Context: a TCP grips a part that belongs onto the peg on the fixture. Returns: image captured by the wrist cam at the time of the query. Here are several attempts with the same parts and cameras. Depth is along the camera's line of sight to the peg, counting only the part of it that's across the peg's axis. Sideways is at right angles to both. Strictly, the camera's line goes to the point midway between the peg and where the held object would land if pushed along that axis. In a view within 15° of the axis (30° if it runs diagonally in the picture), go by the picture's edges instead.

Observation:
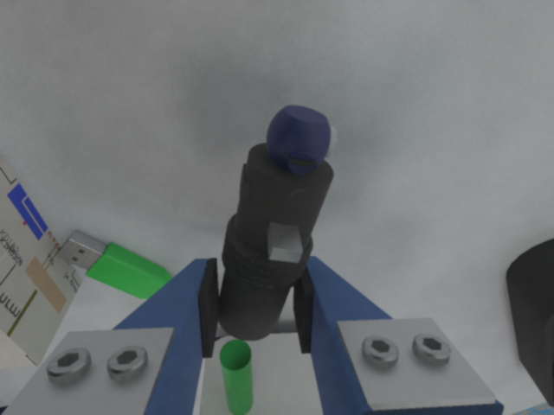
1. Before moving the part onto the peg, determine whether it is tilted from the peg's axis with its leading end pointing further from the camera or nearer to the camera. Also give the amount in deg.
nearer, 1 degree
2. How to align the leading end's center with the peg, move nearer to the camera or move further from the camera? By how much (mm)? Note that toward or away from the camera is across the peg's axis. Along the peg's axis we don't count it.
nearer, 2 mm
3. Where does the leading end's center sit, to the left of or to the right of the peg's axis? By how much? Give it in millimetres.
right, 5 mm
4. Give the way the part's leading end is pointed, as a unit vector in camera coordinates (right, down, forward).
[-0.23, 0.79, 0.56]

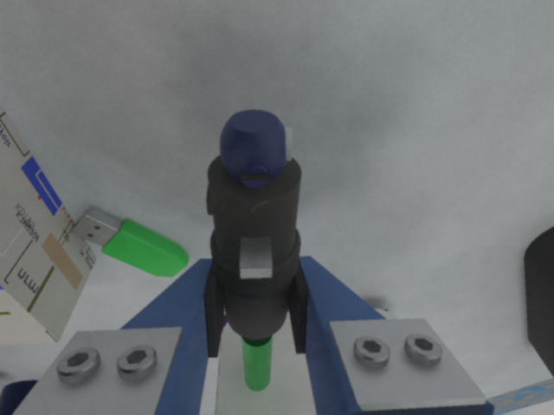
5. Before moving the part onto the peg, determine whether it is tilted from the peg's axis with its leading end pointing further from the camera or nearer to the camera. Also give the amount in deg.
0 degrees
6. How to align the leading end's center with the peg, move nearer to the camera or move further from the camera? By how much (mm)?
0 mm
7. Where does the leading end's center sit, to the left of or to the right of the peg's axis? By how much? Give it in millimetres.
0 mm
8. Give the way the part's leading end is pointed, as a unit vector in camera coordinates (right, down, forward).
[-0.04, 0.74, 0.67]

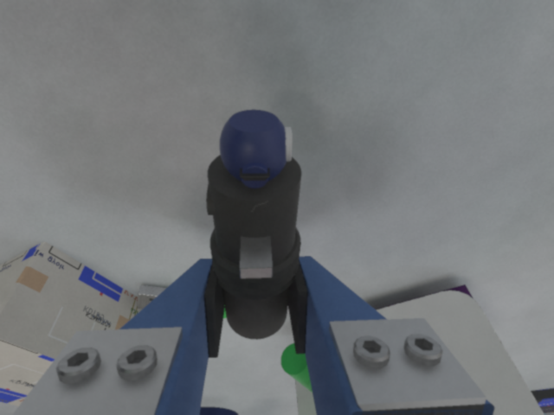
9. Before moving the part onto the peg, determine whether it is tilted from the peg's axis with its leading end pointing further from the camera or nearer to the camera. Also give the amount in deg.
further, 18 degrees
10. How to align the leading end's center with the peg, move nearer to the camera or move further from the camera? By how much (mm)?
nearer, 3 mm
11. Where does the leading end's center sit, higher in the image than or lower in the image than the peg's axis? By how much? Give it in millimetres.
higher, 3 mm
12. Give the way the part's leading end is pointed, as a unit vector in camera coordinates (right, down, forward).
[-0.04, 0.74, 0.67]

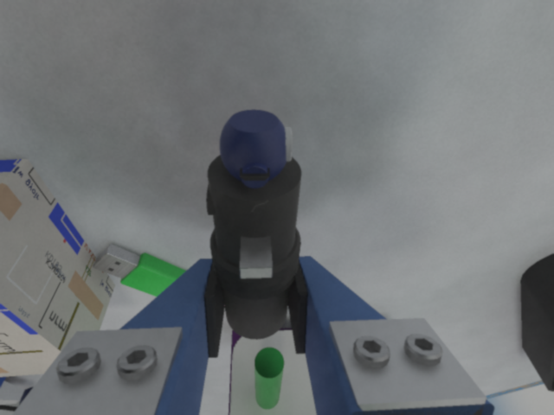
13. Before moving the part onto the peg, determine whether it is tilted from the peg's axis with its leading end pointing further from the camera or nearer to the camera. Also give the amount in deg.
nearer, 2 degrees
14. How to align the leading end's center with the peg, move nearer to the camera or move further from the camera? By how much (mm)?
nearer, 5 mm
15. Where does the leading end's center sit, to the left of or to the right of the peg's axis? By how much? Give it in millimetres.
left, 4 mm
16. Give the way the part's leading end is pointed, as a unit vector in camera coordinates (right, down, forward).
[-0.04, 0.74, 0.67]

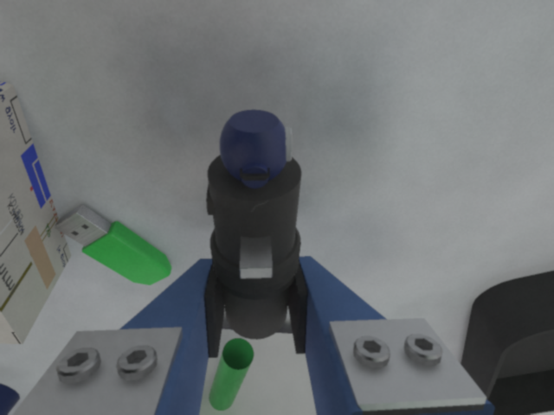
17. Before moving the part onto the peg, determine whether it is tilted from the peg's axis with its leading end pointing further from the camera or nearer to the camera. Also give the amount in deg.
further, 5 degrees
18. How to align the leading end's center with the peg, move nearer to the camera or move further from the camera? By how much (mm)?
nearer, 4 mm
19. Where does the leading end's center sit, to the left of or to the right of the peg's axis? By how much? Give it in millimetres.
0 mm
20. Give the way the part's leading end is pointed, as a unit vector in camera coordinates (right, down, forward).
[-0.04, 0.74, 0.67]

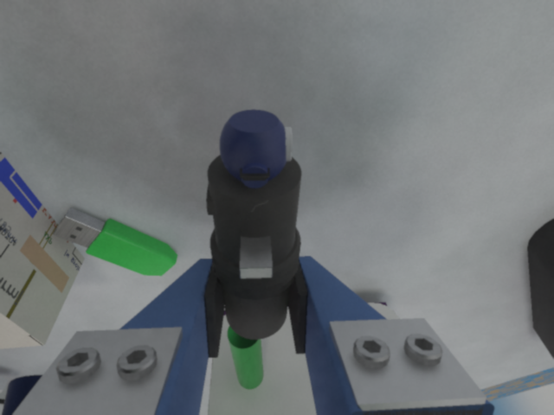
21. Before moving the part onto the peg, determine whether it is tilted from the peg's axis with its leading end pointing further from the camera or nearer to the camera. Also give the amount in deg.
nearer, 2 degrees
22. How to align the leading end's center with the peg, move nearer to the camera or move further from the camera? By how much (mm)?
nearer, 1 mm
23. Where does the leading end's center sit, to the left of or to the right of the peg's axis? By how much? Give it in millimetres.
right, 5 mm
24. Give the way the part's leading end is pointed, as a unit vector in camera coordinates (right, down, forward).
[-0.04, 0.74, 0.67]

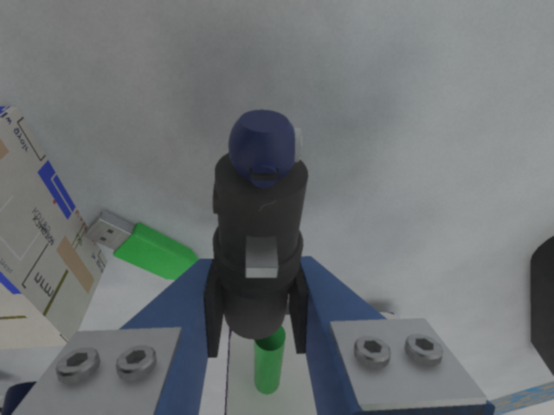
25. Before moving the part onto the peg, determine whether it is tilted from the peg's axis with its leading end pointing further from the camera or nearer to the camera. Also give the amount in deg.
0 degrees
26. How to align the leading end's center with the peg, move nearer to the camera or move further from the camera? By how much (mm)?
nearer, 1 mm
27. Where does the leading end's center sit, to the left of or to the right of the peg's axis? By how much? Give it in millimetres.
left, 5 mm
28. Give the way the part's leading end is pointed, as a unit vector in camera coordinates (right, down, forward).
[-0.07, 0.75, 0.66]

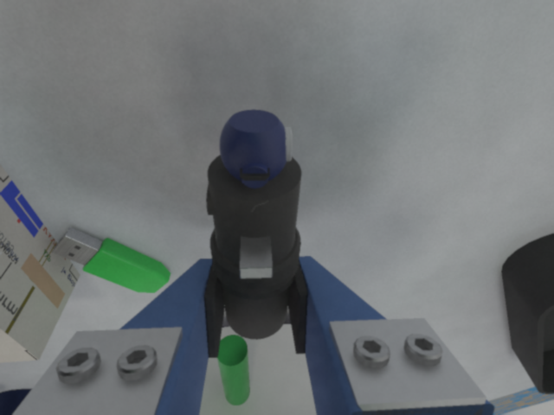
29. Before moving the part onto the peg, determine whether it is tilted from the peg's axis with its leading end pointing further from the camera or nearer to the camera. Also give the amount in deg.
0 degrees
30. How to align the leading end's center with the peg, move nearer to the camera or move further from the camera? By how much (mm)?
nearer, 2 mm
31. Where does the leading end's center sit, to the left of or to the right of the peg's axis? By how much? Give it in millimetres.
right, 9 mm
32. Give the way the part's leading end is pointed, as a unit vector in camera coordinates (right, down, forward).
[-0.04, 0.74, 0.67]
